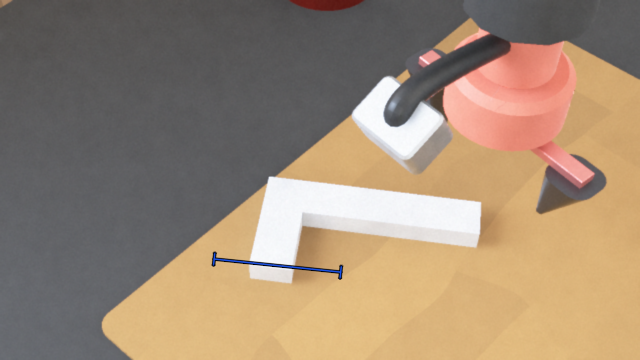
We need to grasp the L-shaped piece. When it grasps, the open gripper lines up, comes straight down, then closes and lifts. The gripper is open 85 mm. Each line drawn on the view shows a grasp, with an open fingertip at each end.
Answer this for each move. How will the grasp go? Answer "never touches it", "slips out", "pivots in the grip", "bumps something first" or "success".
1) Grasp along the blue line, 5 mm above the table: success
